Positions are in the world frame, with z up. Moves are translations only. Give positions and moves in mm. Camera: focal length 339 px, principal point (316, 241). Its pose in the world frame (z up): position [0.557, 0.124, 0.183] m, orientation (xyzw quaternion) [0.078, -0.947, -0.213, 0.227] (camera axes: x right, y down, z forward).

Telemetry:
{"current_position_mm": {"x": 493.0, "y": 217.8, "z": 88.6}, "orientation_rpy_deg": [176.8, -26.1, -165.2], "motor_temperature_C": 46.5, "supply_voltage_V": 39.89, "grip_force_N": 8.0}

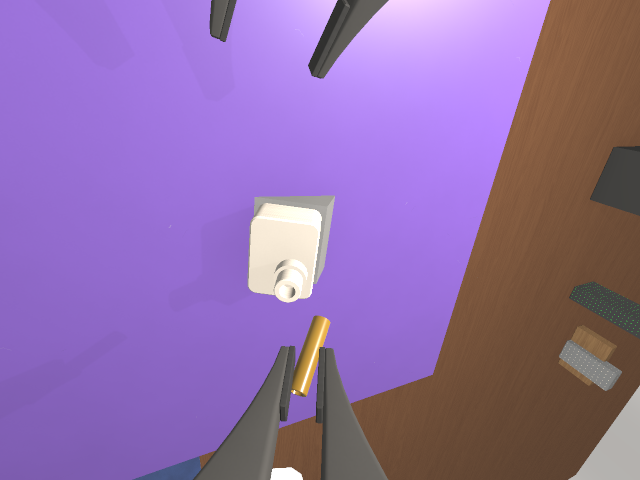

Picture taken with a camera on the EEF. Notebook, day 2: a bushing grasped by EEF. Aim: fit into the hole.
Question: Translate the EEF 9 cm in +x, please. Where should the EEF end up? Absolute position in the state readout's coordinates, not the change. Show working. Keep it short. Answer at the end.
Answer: Now at {"x": 493.0, "y": 217.8, "z": 88.6}
Move by {"x": 90.0, "y": 0.0, "z": 0.0}
x: 493.0 + 90.0 = 583.0
y: 217.8 + 0.0 = 217.8
z: 88.6 + 0.0 = 88.6
Final answer: {"x": 583.0, "y": 217.8, "z": 88.6}
